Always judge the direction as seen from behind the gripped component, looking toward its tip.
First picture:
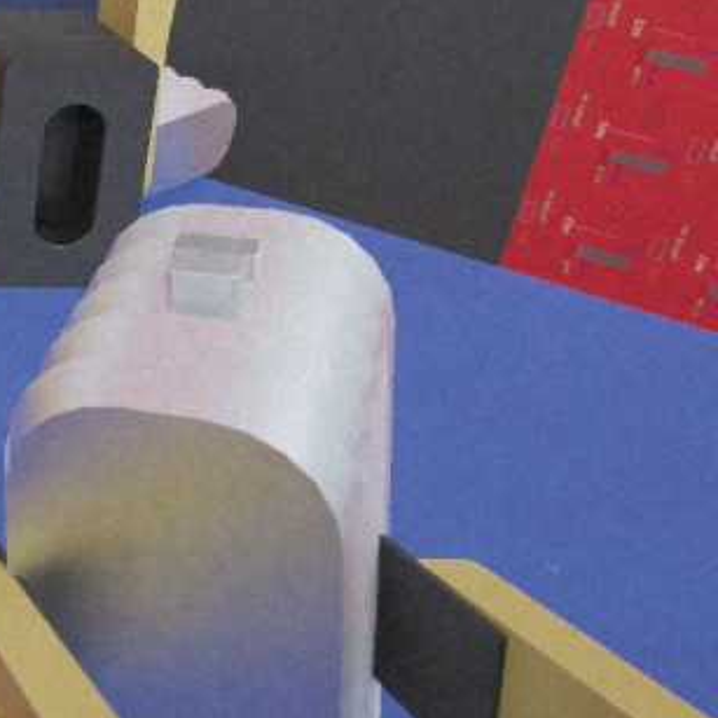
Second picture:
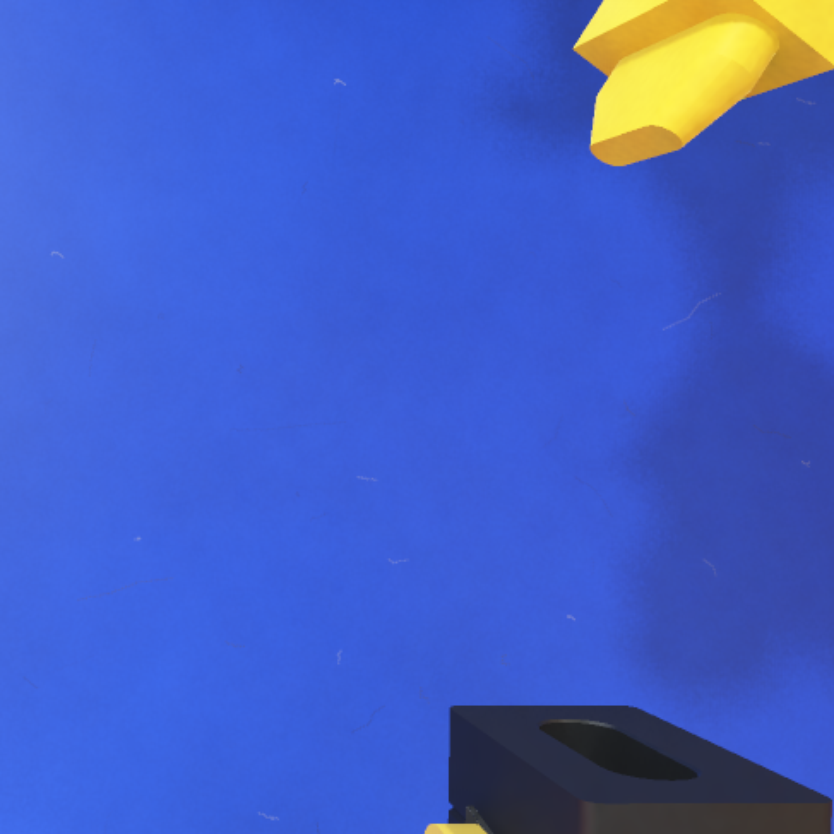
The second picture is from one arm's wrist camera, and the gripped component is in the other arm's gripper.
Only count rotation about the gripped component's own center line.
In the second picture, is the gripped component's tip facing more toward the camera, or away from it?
Toward
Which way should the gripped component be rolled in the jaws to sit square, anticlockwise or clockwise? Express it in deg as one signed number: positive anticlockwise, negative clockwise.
-7
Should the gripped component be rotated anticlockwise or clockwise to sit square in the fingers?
Clockwise
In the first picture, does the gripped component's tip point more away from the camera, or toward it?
Away
